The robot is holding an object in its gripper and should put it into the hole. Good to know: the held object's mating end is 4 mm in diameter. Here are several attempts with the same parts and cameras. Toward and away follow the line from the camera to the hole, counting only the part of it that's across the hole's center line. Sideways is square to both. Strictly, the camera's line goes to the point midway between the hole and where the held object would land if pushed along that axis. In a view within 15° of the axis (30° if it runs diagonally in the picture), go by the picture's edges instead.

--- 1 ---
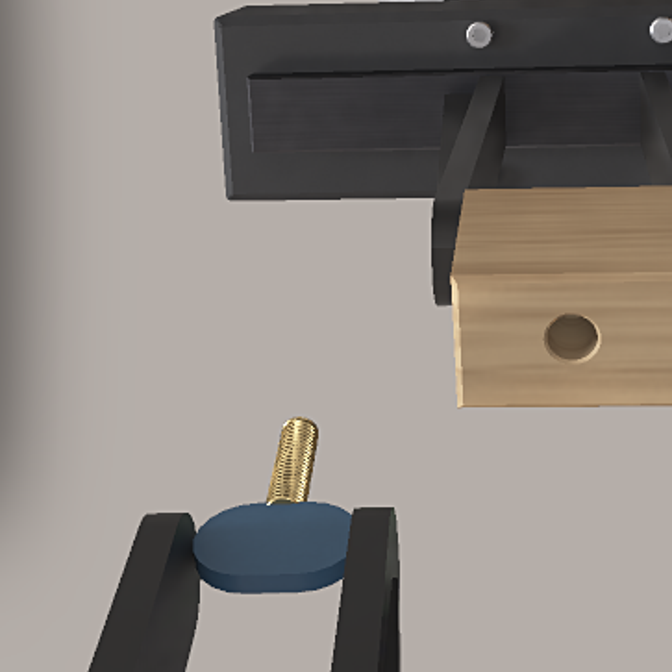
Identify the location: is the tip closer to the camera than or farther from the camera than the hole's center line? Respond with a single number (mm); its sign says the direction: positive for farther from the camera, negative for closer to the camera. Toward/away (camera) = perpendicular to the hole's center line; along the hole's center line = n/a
15.3

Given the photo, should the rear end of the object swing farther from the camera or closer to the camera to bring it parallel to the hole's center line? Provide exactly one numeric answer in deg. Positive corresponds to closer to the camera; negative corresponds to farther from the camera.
3

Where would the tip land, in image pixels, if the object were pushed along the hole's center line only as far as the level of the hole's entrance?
(301, 427)

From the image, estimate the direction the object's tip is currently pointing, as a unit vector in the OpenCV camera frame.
[0.02, -0.46, 0.89]

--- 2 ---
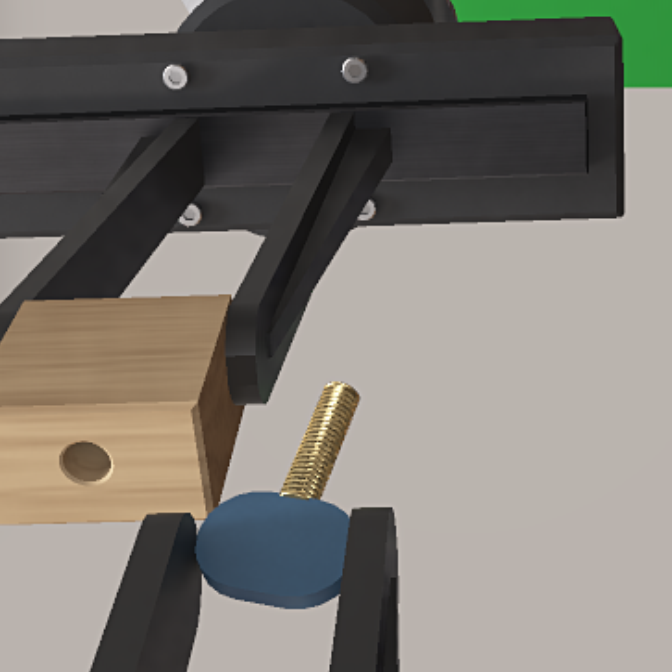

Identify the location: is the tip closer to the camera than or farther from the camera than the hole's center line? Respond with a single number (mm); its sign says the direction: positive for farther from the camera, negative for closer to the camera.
-18.1

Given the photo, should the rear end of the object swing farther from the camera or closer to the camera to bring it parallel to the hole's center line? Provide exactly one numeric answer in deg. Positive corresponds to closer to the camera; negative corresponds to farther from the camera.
22

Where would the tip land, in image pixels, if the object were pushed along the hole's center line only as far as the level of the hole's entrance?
(343, 384)

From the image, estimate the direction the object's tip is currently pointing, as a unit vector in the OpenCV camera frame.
[0.26, -0.69, 0.67]

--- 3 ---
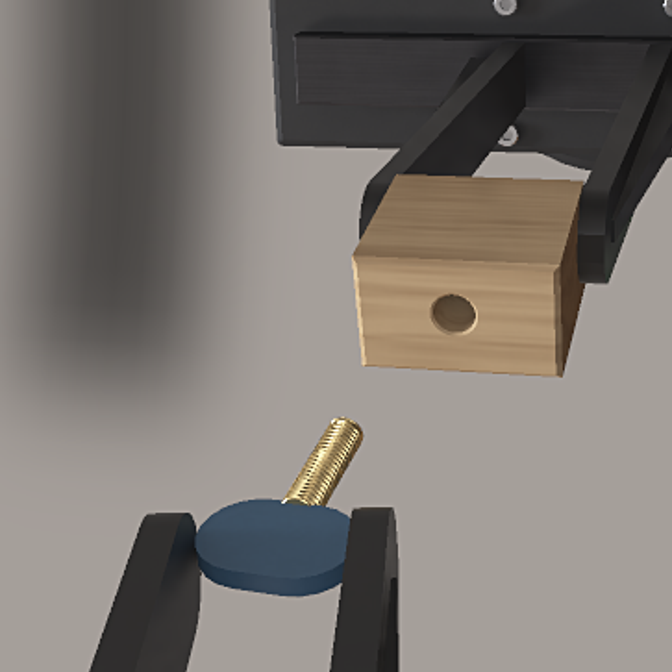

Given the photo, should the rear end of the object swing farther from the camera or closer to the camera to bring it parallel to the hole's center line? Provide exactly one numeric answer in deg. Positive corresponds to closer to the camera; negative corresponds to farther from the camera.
2

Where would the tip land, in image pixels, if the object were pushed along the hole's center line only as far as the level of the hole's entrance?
(401, 309)

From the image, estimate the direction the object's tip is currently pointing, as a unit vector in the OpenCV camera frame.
[0.26, -0.46, 0.85]

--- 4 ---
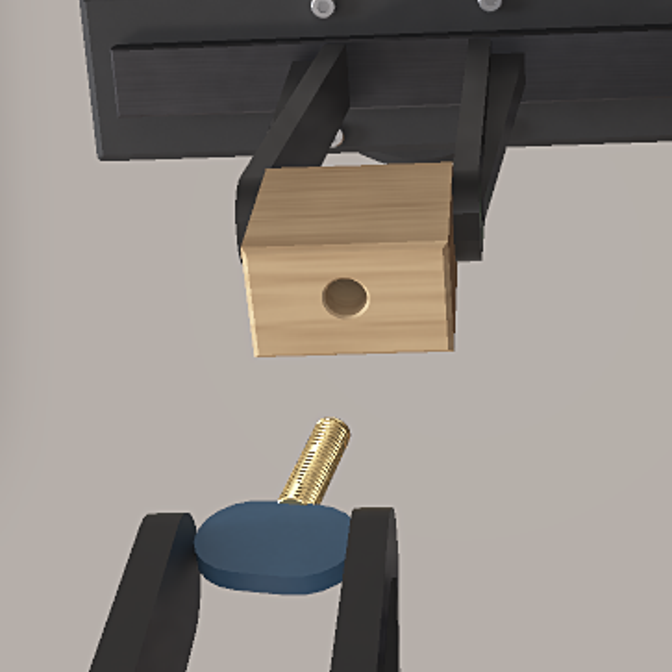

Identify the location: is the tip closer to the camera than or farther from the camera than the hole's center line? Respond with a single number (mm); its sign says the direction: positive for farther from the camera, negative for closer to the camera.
0.3

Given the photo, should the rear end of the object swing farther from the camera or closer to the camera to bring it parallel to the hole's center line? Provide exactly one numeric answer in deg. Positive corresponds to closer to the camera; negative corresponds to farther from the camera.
2

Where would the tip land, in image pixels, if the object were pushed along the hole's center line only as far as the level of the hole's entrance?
(354, 302)

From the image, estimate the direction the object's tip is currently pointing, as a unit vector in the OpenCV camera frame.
[0.19, -0.46, 0.87]

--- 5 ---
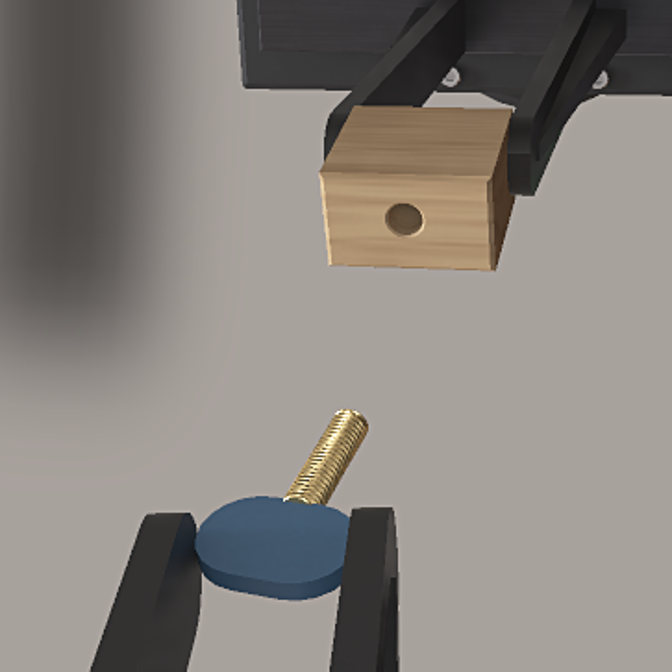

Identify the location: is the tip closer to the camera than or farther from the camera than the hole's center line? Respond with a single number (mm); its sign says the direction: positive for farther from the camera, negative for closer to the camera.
-11.3

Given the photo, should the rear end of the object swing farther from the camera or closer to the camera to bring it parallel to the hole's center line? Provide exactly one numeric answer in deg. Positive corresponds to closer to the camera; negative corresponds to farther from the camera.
5

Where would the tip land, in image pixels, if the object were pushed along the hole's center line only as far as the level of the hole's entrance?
(448, 161)

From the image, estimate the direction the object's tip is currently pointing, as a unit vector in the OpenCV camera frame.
[0.30, -0.51, 0.81]

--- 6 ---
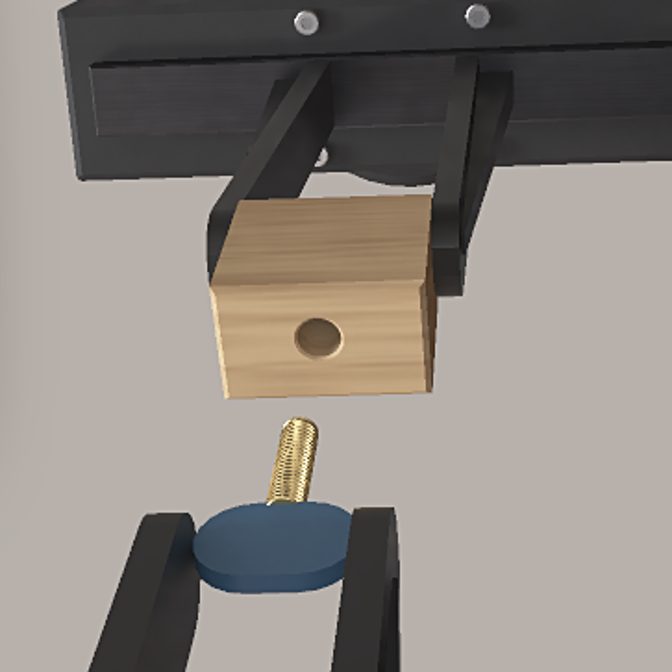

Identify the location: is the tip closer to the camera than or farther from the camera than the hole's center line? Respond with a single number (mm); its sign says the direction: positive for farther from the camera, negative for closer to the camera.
0.0

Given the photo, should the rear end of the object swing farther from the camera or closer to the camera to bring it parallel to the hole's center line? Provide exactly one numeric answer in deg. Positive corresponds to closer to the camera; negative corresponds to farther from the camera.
0

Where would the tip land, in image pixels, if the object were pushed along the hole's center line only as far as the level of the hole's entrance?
(318, 339)

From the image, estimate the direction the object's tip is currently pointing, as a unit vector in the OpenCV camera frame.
[0.02, -0.46, 0.89]
